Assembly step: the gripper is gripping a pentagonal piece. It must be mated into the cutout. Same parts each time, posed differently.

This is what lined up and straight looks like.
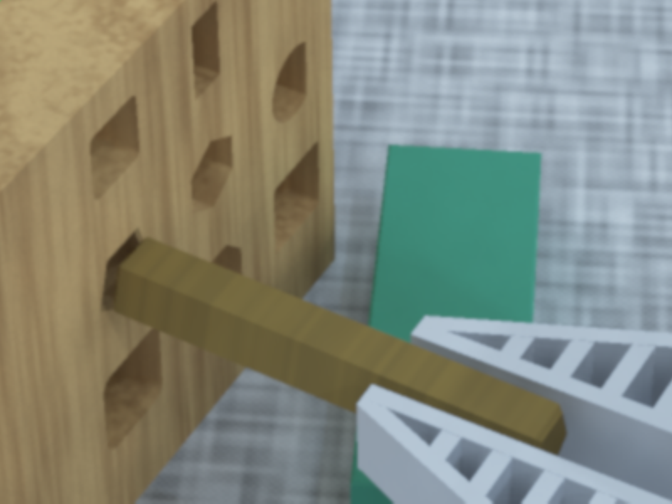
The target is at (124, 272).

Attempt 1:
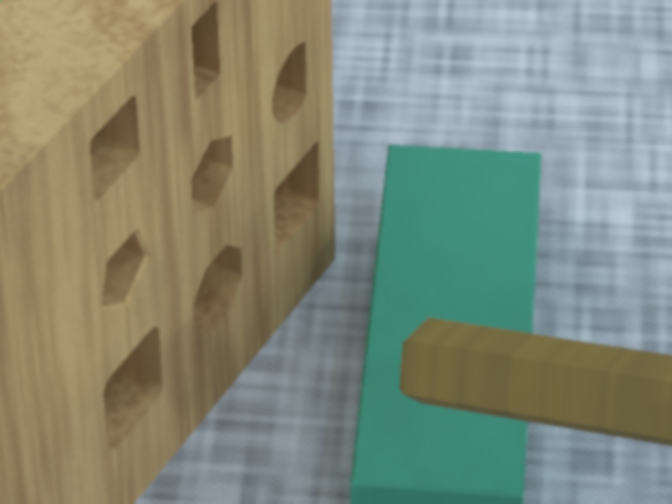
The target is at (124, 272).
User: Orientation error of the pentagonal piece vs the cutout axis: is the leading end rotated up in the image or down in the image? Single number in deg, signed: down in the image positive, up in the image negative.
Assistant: 12
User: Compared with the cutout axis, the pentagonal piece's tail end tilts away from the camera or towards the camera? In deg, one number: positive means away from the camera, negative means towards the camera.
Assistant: -5
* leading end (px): (414, 361)
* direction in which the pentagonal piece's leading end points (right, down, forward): [-0.85, -0.09, 0.52]

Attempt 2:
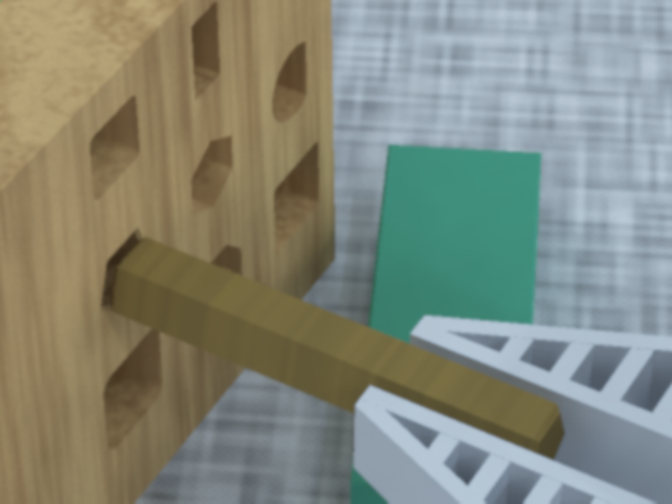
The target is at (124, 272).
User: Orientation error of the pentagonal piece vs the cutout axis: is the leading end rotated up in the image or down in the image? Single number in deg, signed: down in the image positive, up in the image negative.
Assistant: 0
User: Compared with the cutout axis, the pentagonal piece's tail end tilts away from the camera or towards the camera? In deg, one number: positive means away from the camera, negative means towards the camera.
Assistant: 0
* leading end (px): (128, 275)
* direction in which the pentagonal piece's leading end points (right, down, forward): [-0.83, -0.31, 0.47]

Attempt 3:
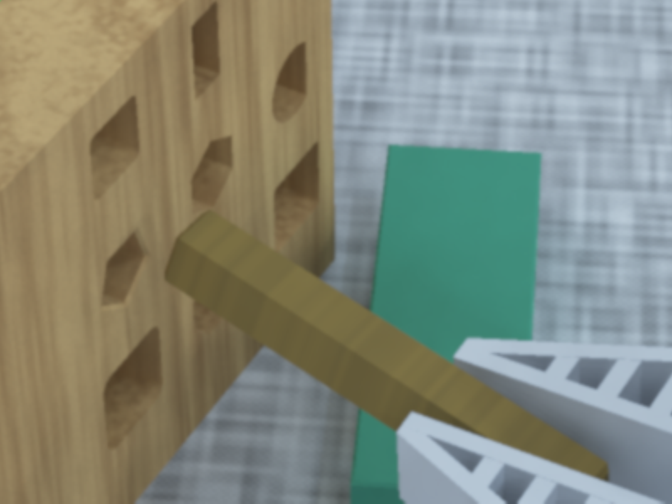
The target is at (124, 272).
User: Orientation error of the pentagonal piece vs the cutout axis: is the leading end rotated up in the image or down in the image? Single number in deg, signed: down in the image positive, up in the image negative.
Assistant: -10
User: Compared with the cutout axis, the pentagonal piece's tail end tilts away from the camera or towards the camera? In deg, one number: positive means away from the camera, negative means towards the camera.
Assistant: 4
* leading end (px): (187, 244)
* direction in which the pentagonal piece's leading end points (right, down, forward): [-0.77, -0.48, 0.42]

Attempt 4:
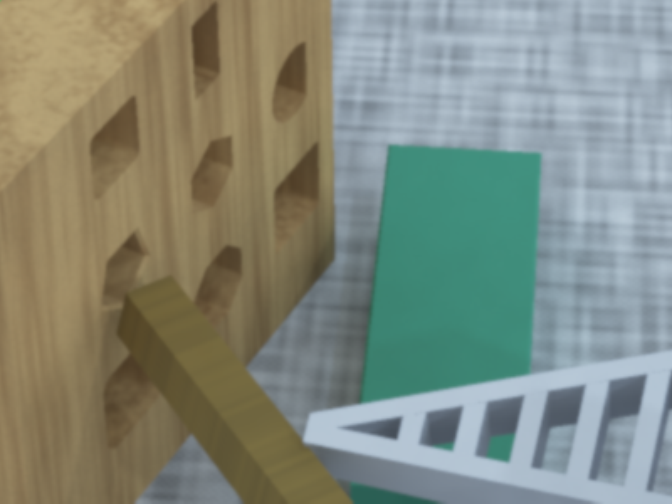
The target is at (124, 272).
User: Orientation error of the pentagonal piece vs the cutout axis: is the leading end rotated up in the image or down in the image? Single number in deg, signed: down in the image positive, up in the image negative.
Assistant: -21
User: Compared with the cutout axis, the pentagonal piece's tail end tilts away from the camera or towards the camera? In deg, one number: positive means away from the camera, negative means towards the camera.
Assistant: -23
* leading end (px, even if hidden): (148, 306)
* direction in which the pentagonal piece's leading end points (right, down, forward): [-0.43, -0.51, 0.75]

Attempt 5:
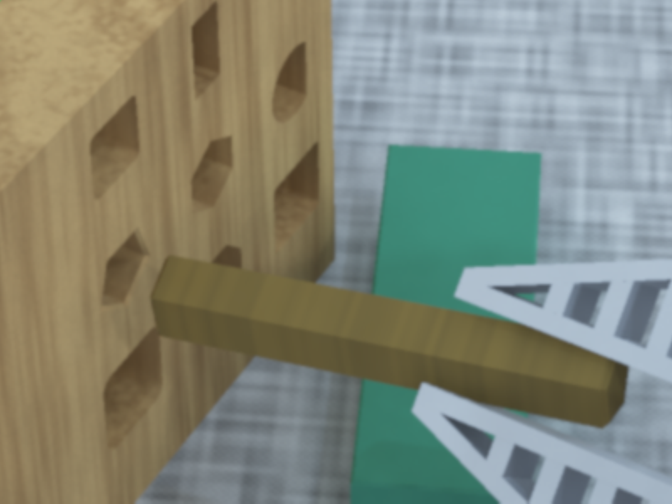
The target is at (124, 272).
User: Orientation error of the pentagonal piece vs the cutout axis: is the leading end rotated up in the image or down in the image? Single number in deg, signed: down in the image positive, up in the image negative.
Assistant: 10
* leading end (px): (165, 293)
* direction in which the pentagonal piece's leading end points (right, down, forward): [-0.88, -0.14, 0.45]

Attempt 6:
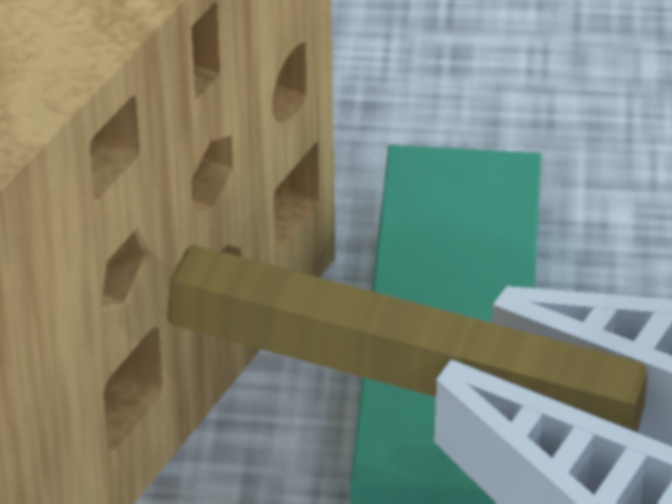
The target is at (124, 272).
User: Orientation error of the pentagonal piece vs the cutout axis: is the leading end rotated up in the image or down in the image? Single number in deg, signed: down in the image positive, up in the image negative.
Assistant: 7
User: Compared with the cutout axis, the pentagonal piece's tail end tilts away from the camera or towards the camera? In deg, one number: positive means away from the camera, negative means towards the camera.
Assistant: 7
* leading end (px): (179, 284)
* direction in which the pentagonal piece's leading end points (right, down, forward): [-0.91, -0.22, 0.35]

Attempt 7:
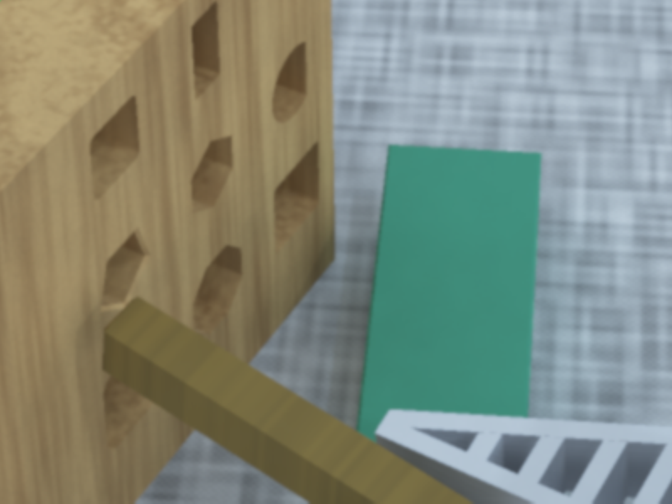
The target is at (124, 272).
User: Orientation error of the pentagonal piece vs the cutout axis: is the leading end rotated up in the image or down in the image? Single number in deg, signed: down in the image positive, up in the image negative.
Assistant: -8
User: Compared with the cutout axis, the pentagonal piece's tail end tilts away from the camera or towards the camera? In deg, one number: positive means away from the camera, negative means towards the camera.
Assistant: -6
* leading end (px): (123, 331)
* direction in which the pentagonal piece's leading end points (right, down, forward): [-0.72, -0.40, 0.56]
